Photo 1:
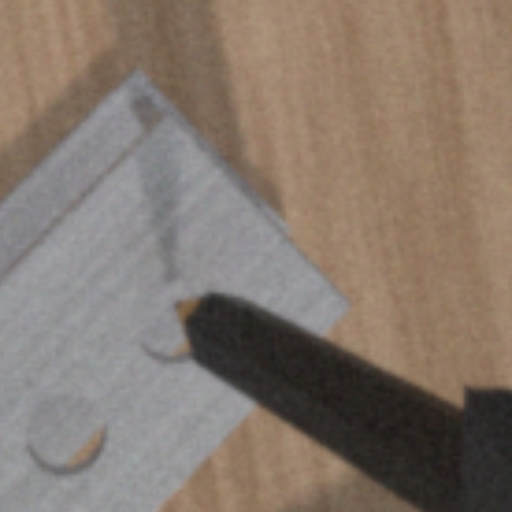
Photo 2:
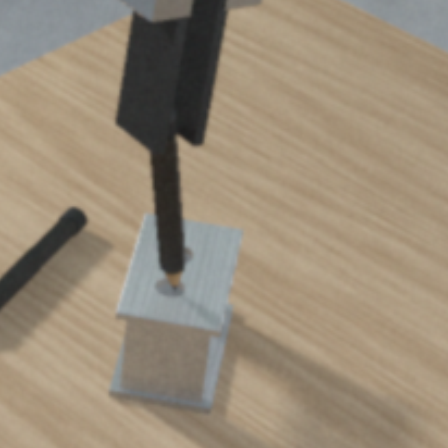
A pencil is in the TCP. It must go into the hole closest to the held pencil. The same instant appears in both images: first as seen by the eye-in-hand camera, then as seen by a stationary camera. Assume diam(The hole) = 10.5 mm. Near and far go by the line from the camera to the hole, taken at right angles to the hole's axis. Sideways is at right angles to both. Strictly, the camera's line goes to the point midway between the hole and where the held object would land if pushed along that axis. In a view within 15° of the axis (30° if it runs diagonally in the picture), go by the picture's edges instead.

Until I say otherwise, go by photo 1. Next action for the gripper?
Swing the pencil's back end 15° left, pivoting on its leading end. Move the pencil 1.2 mm left and 2.4 mm away from the camera. Then push it straight in.
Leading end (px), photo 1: [177, 305]
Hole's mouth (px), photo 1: [174, 323]
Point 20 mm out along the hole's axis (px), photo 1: [200, 383]
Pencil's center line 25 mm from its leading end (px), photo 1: [261, 354]
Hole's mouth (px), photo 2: [170, 287]
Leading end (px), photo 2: [174, 289]
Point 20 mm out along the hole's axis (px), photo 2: [175, 241]
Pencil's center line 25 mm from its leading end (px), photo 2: [171, 242]
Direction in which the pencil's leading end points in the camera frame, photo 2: [0.14, 0.68, 0.72]
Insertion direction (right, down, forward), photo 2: [-0.01, 0.82, 0.57]
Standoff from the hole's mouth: 1.2 mm
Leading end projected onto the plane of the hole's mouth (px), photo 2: [174, 291]
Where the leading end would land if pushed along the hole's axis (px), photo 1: [175, 302]
